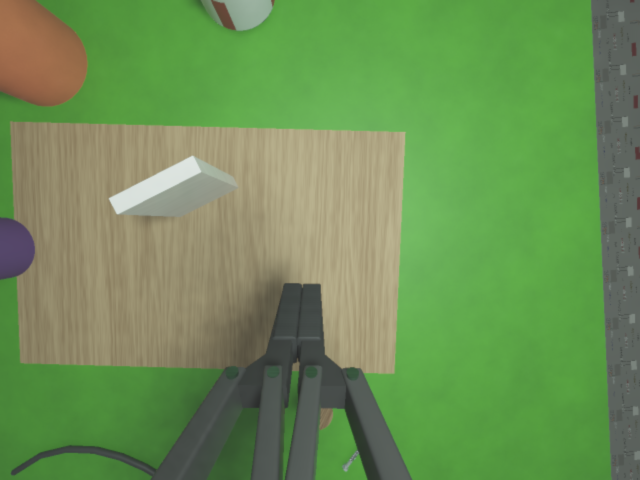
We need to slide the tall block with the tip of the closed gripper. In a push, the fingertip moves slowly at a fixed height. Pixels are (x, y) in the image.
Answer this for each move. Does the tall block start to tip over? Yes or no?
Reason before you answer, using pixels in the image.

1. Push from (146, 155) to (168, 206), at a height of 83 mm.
Center of mass: (185, 192)
The push is 83 mm up, and the edge of the base is 6 mm past the center of mass.
Tipping takes table friction over about 0.1, and most tables have more.
Answer: Yes
